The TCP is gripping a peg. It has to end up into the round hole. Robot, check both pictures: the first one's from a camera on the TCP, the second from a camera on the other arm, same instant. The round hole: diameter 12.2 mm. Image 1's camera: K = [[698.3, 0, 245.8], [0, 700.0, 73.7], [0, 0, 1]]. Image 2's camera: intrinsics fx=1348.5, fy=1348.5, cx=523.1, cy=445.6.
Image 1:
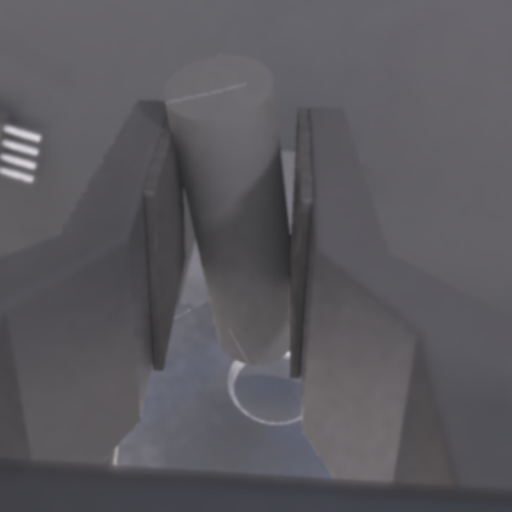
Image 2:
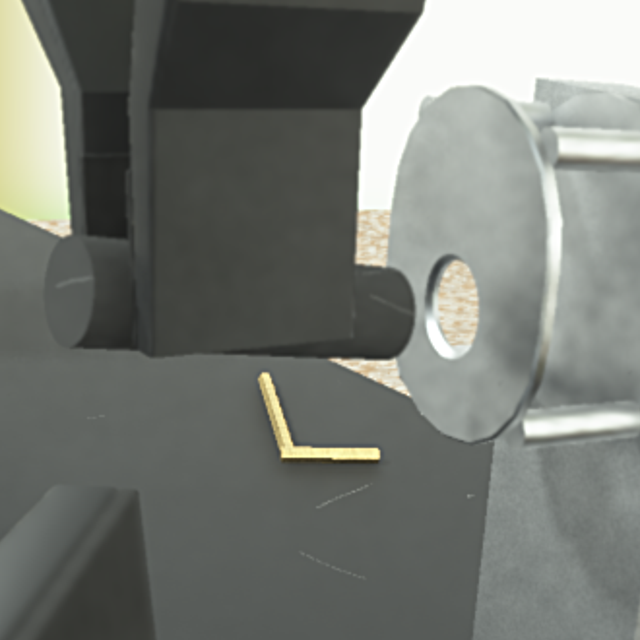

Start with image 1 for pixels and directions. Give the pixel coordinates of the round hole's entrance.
(274, 382)
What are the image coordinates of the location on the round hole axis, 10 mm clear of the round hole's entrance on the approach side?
(278, 334)
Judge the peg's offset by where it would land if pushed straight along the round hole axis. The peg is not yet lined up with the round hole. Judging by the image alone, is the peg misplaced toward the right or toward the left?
Toward the left
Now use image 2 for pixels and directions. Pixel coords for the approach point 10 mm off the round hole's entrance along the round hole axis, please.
(384, 308)
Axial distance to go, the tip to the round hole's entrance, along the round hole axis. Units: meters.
0.0112 m
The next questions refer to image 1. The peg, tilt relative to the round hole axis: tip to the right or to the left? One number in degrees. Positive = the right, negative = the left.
8
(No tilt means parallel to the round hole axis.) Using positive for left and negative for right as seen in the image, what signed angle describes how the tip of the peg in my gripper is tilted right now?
-8°
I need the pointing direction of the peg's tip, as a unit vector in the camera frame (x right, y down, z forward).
[0.11, 0.82, 0.56]
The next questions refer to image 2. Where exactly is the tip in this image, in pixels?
(386, 314)
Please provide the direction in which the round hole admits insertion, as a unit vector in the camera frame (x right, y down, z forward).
[0.83, -0.09, 0.55]
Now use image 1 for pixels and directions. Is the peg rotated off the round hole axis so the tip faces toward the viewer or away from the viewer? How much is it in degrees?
away, 7°
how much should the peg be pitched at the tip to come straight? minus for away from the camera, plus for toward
+7°
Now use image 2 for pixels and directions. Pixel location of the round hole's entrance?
(450, 306)
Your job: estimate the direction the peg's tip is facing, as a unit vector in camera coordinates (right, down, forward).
[0.73, -0.01, 0.69]
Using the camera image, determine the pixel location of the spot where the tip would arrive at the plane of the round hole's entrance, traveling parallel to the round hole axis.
(462, 311)
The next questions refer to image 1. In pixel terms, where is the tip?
(258, 326)
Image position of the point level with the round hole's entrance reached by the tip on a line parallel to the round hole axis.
(254, 380)
